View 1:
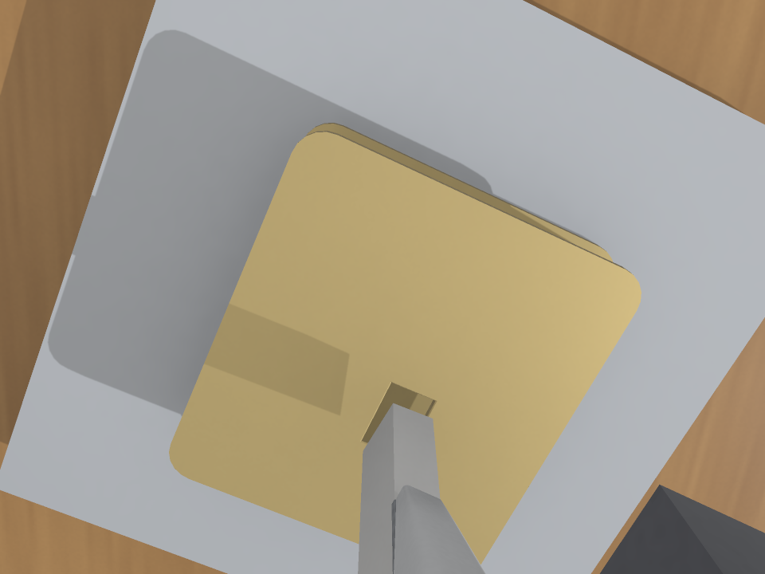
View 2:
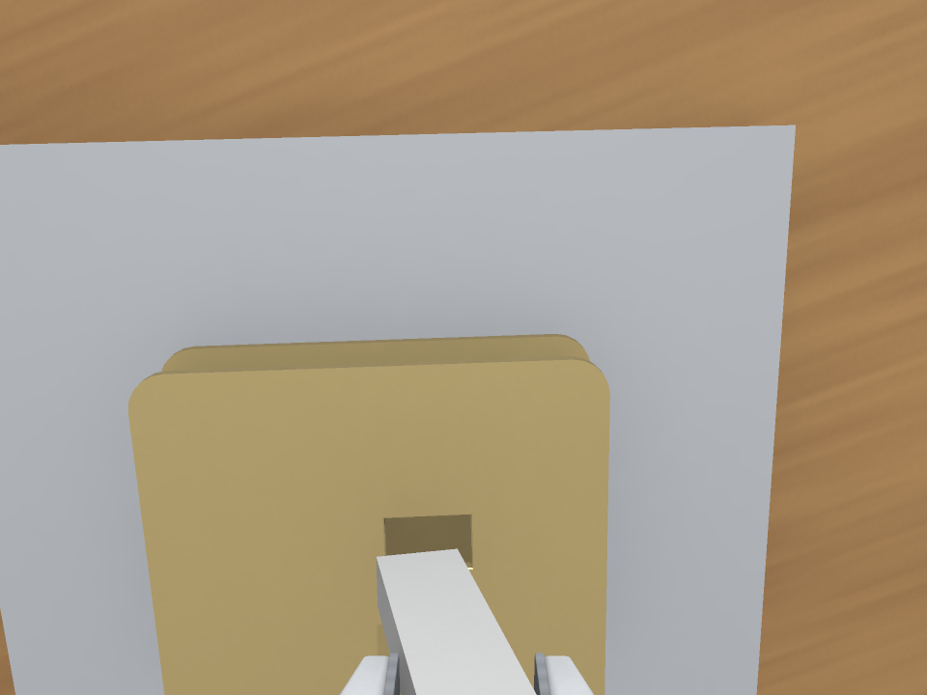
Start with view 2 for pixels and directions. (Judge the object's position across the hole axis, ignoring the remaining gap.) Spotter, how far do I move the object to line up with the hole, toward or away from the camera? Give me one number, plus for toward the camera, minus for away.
+1 mm

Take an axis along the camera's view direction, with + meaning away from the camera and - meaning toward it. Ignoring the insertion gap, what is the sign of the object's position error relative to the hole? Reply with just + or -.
+

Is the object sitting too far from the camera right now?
Yes

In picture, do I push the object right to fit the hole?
Yes

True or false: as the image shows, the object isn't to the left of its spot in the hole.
False

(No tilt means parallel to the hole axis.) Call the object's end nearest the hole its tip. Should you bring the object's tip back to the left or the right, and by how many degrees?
The right, 10°

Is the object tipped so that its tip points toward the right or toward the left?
Its tip points toward the left.

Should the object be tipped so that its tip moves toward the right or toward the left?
Its tip should move toward the right.

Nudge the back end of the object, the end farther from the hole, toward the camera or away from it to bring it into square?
Away from it
